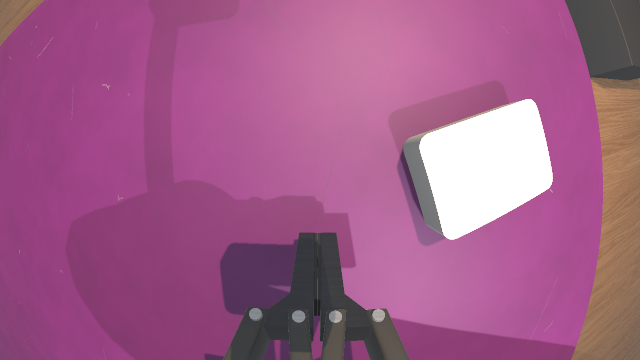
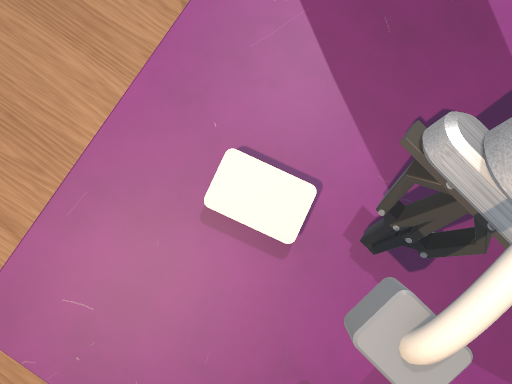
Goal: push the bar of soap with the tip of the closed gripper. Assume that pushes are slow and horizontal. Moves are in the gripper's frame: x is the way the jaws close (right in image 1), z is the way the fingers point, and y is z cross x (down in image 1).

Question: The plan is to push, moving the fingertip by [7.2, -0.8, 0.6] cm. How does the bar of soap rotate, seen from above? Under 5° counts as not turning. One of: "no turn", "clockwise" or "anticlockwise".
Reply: anticlockwise
